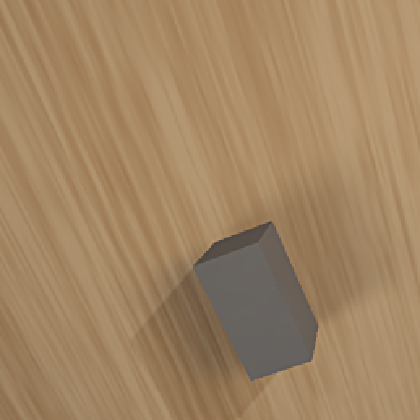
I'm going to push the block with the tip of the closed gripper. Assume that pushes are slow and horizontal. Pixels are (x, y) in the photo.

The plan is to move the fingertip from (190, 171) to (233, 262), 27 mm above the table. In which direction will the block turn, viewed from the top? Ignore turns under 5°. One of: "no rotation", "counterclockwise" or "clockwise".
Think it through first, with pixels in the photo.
In the photo, it goes mostly down.
The center of mass is at (261, 299). Projected to the push's height, it's at (256, 310).
The push's line passes through the center of mass.
Pushing down, through the center of mass, slides it with almost no turn.
Answer: no rotation
